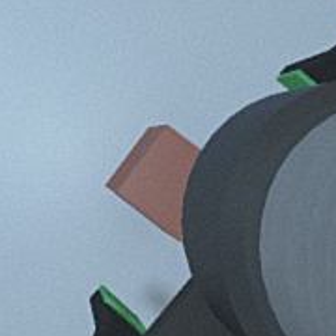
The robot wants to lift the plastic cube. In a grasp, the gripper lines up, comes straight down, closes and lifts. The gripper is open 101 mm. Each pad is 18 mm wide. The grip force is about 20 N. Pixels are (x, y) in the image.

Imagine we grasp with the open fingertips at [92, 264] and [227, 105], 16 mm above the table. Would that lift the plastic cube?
Yes
